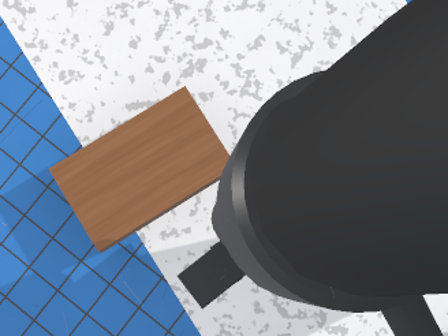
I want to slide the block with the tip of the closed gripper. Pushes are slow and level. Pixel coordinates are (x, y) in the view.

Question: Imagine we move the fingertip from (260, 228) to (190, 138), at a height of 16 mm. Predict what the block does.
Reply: It slides, and turns counterclockwise by about 30° (seen from above).
